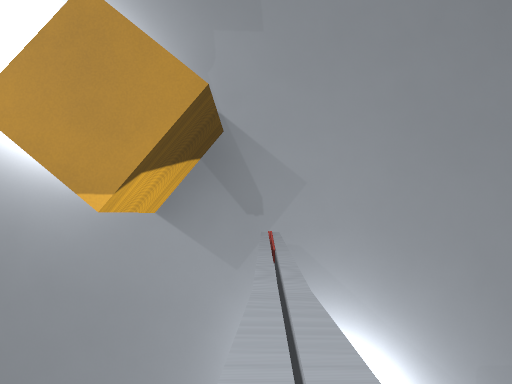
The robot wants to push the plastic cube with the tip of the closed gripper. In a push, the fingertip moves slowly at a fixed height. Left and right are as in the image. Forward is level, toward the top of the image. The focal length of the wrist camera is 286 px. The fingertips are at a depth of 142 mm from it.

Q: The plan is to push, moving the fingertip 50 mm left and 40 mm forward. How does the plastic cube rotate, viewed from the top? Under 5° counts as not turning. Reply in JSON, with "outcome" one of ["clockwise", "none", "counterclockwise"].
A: {"outcome": "none"}
